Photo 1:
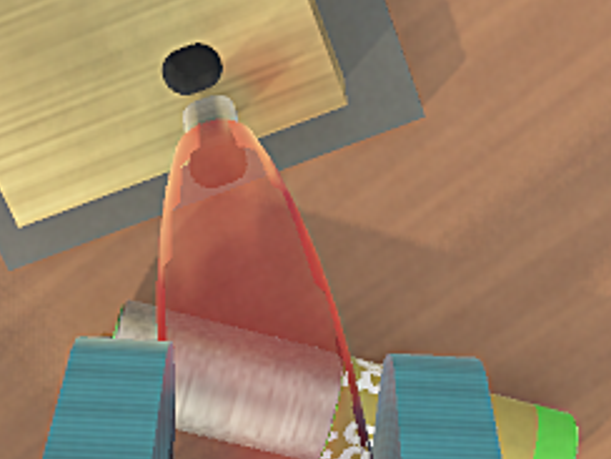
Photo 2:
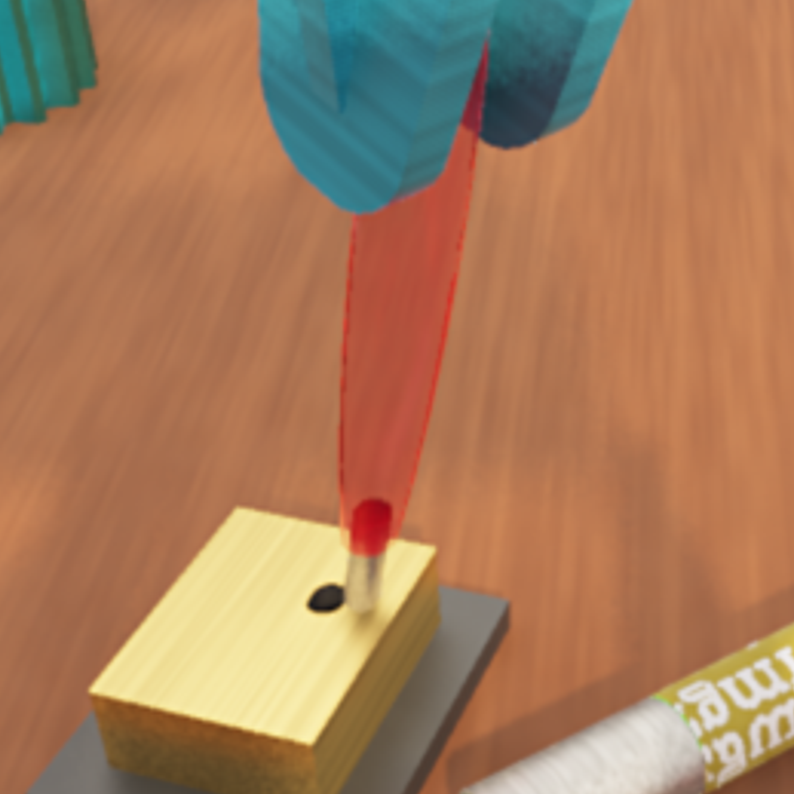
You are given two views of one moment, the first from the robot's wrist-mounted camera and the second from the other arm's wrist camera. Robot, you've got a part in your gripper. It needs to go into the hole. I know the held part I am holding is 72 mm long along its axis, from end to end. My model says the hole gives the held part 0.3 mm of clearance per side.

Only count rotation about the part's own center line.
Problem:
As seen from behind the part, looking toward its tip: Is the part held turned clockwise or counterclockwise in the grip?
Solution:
Counterclockwise
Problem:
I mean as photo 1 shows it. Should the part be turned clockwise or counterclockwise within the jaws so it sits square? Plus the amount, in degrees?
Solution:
20° clockwise
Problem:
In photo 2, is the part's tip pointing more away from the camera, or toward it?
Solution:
Away
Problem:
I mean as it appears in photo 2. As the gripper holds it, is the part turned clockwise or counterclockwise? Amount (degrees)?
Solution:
20° counterclockwise
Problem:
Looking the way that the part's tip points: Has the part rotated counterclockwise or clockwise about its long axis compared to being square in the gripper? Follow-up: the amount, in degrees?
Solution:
20° counterclockwise
